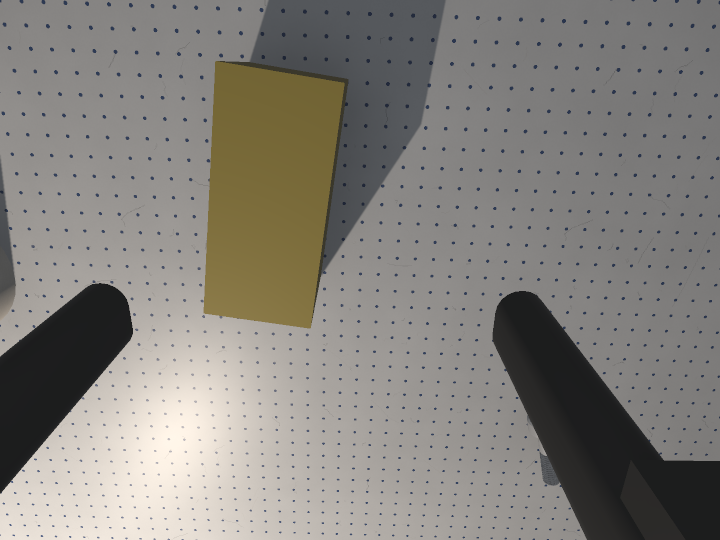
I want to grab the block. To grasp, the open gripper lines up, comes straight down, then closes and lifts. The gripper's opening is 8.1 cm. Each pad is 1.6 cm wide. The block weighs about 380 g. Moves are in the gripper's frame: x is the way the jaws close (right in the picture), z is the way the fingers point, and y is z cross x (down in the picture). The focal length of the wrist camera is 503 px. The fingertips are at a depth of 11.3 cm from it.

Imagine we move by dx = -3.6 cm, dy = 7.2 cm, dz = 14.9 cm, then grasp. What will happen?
A finger catches its edge, and pushes it aside.
